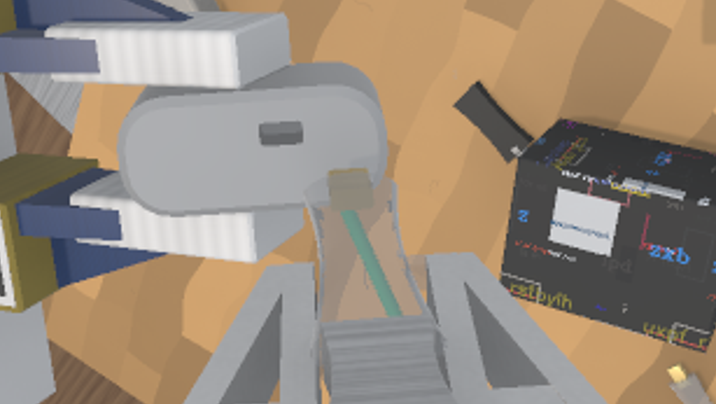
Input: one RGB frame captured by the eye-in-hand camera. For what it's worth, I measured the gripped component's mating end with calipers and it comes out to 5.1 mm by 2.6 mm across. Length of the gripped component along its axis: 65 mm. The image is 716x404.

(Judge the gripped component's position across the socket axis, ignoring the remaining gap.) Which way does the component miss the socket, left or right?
right

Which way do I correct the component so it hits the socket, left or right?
left

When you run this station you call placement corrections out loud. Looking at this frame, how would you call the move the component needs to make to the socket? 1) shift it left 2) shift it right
1

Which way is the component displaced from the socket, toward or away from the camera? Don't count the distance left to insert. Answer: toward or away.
away

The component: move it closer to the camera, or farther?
Closer

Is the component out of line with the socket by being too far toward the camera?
No
